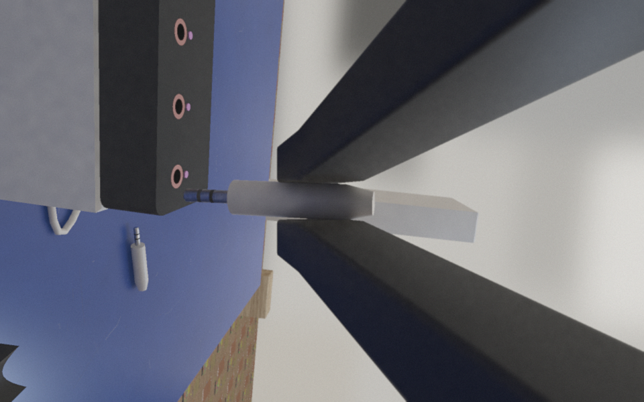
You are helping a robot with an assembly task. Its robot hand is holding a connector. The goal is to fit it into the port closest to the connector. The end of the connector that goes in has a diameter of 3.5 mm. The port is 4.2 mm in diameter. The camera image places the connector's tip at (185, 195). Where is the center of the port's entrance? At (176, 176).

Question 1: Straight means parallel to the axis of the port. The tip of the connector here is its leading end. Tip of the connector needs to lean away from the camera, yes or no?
No
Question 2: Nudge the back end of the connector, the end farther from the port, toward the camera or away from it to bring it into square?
Away from it
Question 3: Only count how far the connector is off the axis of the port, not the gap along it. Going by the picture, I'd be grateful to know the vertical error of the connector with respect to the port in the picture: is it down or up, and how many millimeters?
Down, 4.7 mm
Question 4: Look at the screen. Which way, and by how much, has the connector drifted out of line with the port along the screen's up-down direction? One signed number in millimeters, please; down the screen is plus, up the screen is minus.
+4.7 mm
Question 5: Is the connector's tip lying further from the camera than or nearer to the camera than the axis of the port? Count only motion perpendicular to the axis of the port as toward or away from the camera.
nearer
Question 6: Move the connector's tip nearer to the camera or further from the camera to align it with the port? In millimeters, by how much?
3.8 mm further
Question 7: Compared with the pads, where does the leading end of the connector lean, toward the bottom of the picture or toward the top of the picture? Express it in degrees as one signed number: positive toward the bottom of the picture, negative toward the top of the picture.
-3
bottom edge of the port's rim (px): (176, 184)
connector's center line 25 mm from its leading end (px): (274, 199)
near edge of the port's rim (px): (173, 175)
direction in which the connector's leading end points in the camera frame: [-0.98, -0.04, 0.21]
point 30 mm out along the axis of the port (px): (281, 189)
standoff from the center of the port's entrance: 5.0 mm
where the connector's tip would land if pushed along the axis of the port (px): (168, 192)
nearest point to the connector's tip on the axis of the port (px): (193, 178)
